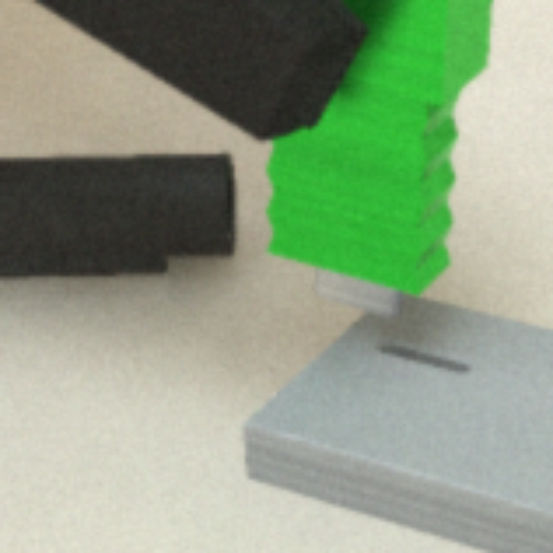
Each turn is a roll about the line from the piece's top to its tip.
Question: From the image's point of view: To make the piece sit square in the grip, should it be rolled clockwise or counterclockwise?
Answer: clockwise

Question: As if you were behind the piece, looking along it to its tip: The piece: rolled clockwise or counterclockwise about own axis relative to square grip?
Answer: counterclockwise

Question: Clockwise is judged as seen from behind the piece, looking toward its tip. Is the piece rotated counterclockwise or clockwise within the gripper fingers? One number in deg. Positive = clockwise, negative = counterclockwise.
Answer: -10
